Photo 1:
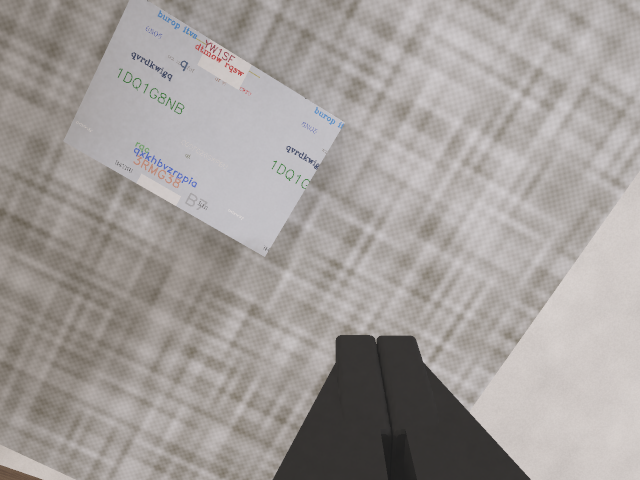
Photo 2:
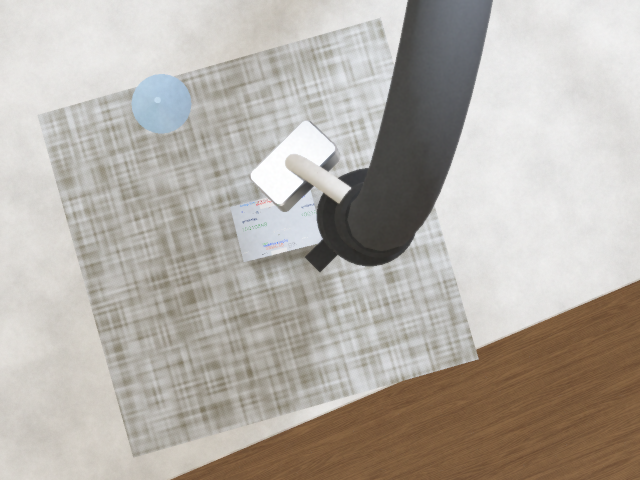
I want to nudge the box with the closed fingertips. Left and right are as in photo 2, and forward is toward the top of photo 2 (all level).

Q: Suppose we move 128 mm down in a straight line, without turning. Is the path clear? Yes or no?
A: No
